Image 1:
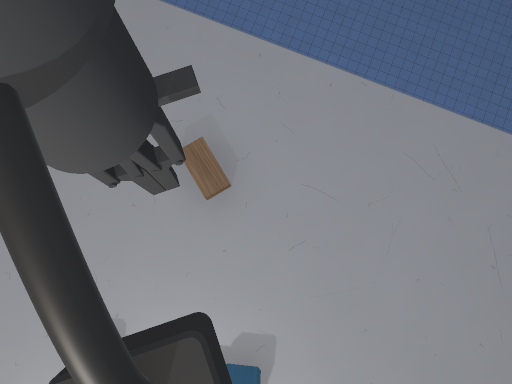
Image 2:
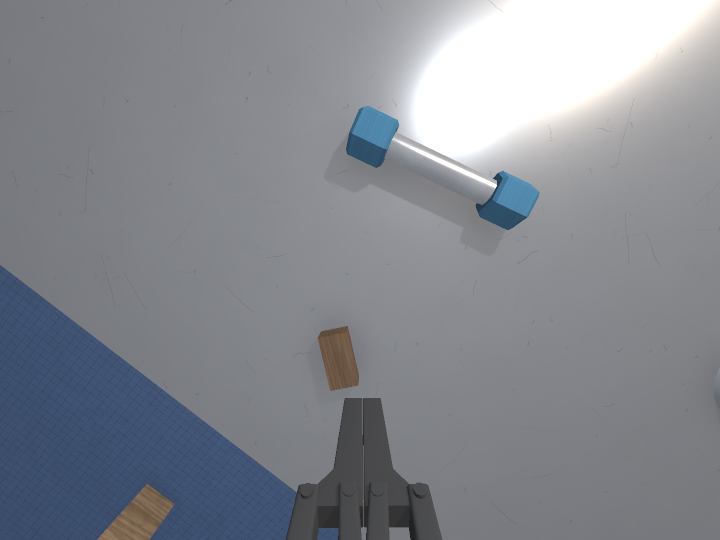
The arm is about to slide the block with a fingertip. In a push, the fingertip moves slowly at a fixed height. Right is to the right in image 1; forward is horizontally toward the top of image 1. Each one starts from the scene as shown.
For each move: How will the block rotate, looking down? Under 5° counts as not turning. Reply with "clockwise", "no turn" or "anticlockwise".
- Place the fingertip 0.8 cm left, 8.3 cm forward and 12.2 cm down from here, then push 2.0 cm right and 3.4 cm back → clockwise
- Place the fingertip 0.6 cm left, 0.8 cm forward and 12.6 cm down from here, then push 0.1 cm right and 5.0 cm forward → clockwise
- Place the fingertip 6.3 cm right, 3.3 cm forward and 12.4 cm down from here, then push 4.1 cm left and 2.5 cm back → clockwise
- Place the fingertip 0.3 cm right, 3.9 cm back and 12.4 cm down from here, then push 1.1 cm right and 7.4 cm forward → anticlockwise
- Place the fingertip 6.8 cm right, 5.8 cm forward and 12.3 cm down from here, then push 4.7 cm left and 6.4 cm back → clockwise
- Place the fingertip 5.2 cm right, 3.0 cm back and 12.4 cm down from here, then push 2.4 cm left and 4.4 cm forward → no turn
